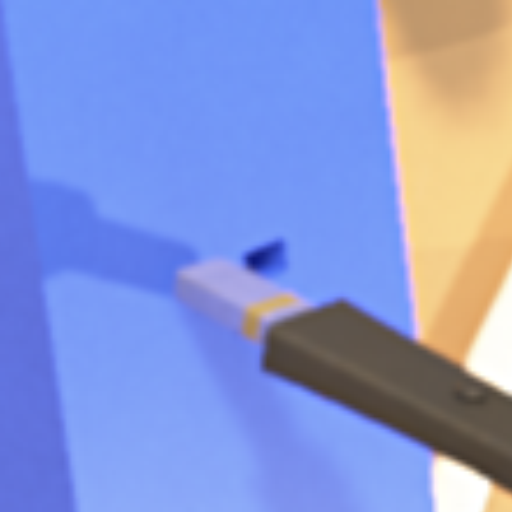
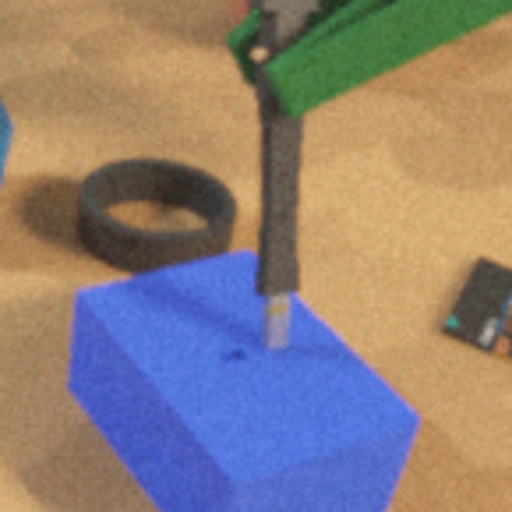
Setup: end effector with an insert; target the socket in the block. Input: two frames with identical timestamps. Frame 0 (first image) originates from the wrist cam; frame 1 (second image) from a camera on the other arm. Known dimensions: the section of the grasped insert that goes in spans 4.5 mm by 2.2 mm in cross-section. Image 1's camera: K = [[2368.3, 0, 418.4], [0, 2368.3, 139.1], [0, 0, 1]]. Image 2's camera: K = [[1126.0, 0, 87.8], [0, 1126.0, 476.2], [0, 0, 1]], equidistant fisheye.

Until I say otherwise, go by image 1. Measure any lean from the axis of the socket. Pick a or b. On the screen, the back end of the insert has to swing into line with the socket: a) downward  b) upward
b

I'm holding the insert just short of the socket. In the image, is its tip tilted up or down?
Up

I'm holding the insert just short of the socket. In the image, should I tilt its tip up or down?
Down

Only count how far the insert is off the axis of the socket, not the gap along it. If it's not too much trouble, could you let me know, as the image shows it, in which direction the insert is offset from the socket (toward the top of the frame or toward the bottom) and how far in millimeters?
Toward the bottom of the frame, 1 mm

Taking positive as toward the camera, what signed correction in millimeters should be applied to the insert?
-8 mm

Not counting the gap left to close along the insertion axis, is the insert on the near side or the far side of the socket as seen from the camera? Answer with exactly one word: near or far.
near
